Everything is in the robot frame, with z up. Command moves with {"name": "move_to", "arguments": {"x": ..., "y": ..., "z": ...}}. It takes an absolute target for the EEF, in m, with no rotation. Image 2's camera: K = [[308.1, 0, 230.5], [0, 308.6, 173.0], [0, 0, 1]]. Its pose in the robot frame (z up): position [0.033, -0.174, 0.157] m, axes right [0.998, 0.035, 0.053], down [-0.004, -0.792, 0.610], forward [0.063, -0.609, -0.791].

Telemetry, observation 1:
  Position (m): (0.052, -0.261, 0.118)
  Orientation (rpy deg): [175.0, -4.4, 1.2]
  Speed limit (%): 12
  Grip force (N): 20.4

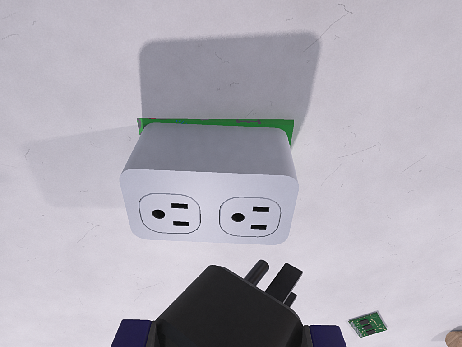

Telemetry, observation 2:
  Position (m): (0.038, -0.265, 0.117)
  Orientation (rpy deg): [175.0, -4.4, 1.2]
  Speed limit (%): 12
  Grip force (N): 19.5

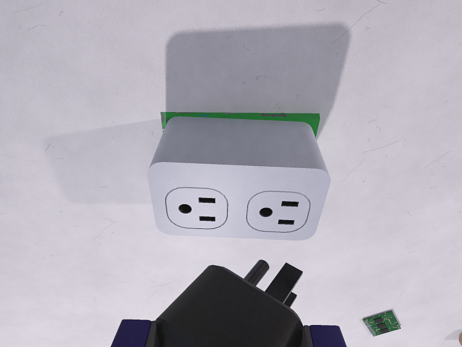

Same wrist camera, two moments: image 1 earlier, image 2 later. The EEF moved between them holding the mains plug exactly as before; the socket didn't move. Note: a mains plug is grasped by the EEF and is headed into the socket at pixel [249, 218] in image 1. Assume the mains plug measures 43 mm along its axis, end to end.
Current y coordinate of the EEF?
-0.265
